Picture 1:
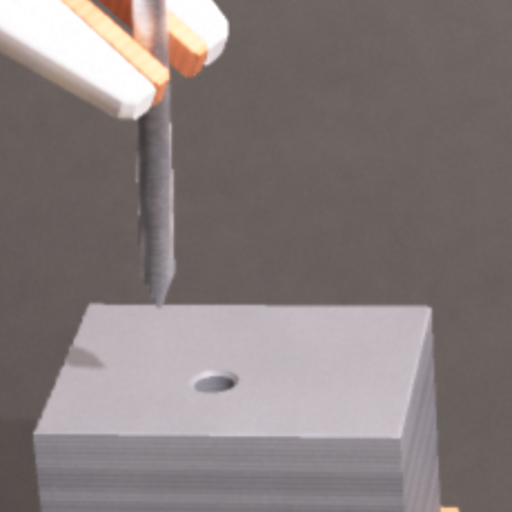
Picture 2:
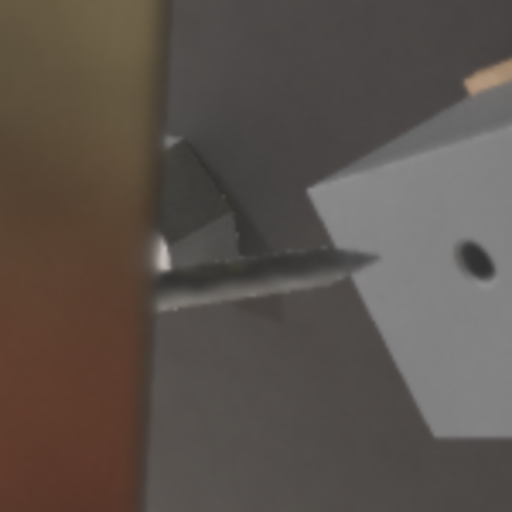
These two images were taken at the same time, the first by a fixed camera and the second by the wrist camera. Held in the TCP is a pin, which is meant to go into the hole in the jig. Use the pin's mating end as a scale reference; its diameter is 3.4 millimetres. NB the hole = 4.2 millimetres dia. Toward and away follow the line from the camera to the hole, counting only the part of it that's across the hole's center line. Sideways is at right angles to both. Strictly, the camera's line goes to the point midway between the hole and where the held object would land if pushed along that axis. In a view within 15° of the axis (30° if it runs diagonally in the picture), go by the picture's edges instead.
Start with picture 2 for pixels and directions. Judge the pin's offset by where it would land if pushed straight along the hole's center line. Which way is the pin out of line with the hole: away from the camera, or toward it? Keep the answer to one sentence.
It is out of line toward the camera.
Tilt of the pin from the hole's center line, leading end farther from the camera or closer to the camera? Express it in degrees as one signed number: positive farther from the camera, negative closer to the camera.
-2
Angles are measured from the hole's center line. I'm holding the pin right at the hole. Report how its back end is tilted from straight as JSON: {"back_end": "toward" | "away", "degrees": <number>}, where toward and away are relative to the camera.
{"back_end": "away", "degrees": 2}
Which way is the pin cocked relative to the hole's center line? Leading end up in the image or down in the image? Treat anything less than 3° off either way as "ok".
Down
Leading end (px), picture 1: (158, 307)
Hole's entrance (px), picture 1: (214, 381)
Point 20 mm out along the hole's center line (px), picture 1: (200, 205)
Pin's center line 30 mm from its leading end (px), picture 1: (152, 87)
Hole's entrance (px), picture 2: (474, 263)
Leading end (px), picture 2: (378, 257)
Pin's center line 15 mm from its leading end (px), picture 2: (220, 281)
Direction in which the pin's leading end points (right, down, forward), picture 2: [0.96, -0.12, 0.24]
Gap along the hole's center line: 11.5 mm
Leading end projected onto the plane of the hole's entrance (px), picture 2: (471, 201)
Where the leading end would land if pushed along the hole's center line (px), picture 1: (167, 407)
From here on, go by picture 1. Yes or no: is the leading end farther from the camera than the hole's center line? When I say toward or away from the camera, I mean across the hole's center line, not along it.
No
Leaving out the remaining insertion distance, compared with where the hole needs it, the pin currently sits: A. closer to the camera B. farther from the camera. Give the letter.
A
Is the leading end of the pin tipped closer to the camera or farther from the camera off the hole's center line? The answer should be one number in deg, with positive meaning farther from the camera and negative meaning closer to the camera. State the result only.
+21
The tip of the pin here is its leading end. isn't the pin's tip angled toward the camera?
no
